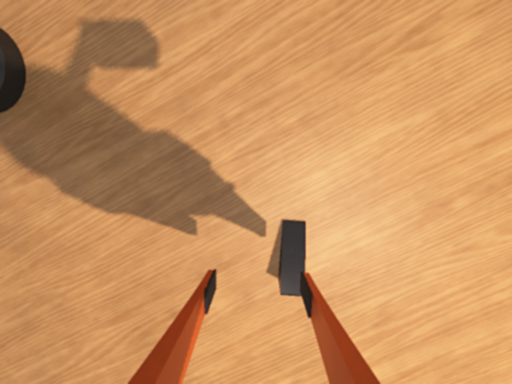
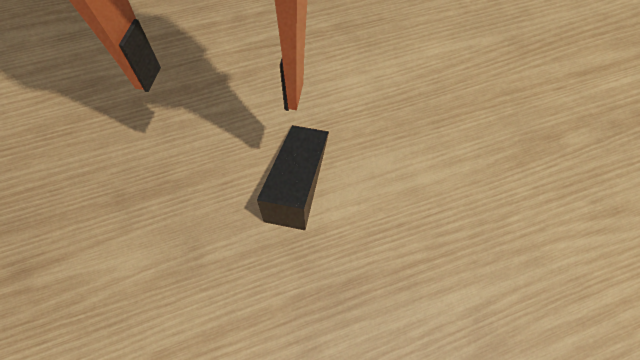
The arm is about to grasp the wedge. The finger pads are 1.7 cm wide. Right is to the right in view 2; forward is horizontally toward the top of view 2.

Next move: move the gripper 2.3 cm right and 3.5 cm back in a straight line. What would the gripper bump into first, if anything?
Nothing
